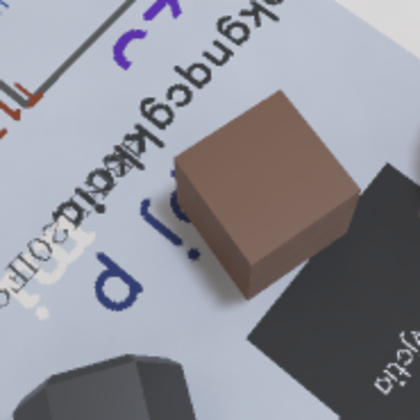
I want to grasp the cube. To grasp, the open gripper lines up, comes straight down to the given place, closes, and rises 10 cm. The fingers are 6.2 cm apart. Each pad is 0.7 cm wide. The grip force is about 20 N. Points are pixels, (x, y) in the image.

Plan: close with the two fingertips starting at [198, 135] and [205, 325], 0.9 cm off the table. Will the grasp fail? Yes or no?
Yes
